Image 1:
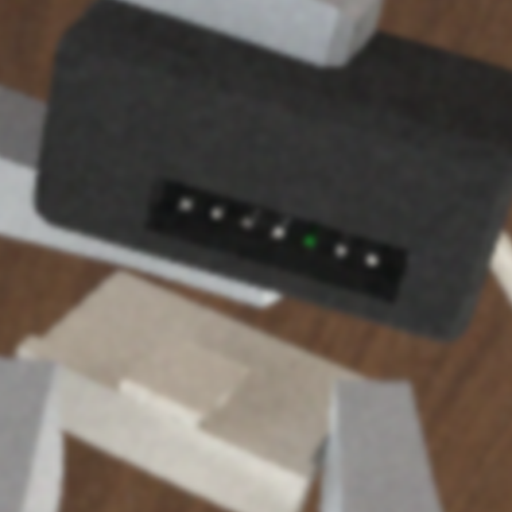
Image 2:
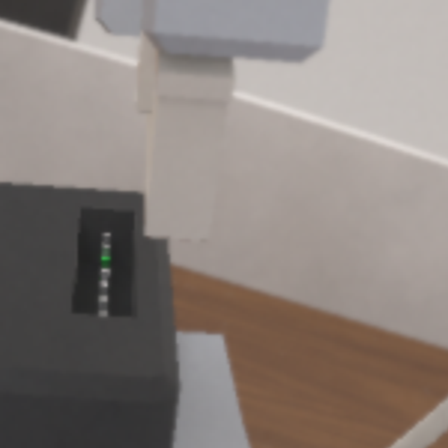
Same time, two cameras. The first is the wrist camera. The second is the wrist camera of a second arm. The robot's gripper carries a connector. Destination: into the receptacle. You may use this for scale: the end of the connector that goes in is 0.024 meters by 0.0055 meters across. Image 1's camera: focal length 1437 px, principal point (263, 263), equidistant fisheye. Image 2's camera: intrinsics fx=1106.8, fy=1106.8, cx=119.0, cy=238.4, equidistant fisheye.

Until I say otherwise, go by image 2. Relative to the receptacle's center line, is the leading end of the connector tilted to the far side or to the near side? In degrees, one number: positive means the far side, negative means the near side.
11
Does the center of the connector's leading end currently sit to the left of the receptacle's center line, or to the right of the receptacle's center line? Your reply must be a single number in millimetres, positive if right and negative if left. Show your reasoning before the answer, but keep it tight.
Leading end at (174, 167), receptacle at (106, 257)
Gap along the axis ≈ 9.9 mm
Pushed straight in, it lands at (165, 262)
Its miss has a component of 59.3 px right
Scale that way ≈ 10.25 px/mm
Offset = 59.3 / 10.25 = 5.8 mm
Final answer: 5.8
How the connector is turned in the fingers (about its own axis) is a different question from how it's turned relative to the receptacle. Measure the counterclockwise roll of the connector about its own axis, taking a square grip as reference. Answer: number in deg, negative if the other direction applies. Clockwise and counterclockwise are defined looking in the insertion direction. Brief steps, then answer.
Across its leading end, its midline runs from (145, 165) to (203, 169)
Square in the fingers, that would run from (146, 168) to (203, 167)
So it's rolled about 10° clockwise
Final answer: -10
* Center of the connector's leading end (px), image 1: (234, 346)
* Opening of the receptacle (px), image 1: (275, 239)
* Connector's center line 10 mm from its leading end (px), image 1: (185, 402)
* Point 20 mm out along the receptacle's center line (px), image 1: (225, 357)
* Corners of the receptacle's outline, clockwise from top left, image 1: (154, 174), (411, 251), (394, 304), (143, 229)
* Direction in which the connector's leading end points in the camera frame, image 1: [0.39, -0.41, 0.82]
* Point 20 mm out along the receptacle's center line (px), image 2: (121, 58)
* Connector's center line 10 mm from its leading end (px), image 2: (185, 72)
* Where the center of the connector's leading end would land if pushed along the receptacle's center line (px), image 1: (258, 290)
